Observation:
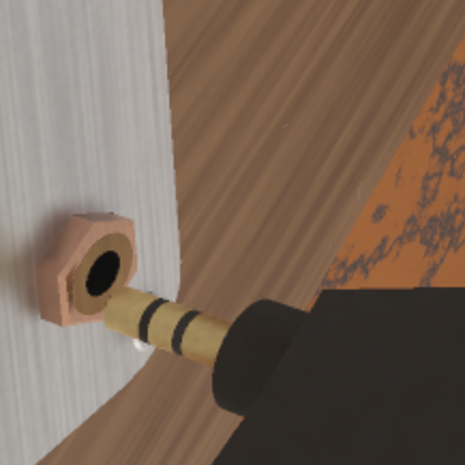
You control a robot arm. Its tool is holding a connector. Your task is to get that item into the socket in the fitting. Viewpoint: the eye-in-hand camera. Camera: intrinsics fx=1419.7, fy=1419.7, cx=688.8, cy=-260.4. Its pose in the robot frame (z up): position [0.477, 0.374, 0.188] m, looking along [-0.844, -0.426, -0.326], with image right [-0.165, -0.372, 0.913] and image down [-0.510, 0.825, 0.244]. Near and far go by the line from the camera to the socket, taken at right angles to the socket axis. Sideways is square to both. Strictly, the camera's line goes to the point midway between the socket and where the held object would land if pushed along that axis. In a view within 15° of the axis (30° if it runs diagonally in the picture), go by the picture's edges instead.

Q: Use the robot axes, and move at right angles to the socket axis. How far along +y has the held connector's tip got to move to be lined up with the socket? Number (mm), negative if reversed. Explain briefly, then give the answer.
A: Move toward the bottom of the picture ≈ -2.0 mm, along [0.00, 1.00, 0.07]
Move to the far side ≈ -0.7 mm, along [-1.00, 0.00, 0.08]
y: -2.0 × 1.0 + -0.7 × 0.0 = -2.0 mm
Answer: -2.0
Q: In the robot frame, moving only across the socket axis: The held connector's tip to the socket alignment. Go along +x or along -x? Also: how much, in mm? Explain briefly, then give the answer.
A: Move toward the bottom of the picture ≈ -2.0 mm, along [0.00, 1.00, 0.07]
Move to the far side ≈ -0.7 mm, along [-1.00, 0.00, 0.08]
x: -2.0 × 0.0 + -0.7 × -1.0 = 0.7 mm
Answer: 0.7 mm +x
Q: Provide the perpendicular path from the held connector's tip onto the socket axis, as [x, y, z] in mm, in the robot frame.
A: [0.7, -2.0, -0.2]
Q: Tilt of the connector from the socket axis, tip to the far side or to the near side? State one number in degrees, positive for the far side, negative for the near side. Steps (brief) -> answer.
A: If it were straight, the connector would be seen about 54° from end-on
It's seen about 53° from end-on
Its rear end leans 54 - 53 = 1° to the near side, so its tip points to the far side
Answer: 1
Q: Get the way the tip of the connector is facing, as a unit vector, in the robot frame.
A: [-0.10, 0.08, -0.99]
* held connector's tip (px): (114, 306)
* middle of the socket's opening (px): (102, 273)
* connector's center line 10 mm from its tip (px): (209, 340)
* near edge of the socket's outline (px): (89, 268)
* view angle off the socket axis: 53°
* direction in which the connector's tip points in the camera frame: [-0.92, -0.12, 0.37]
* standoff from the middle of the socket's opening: 2.0 mm
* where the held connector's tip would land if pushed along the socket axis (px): (96, 299)
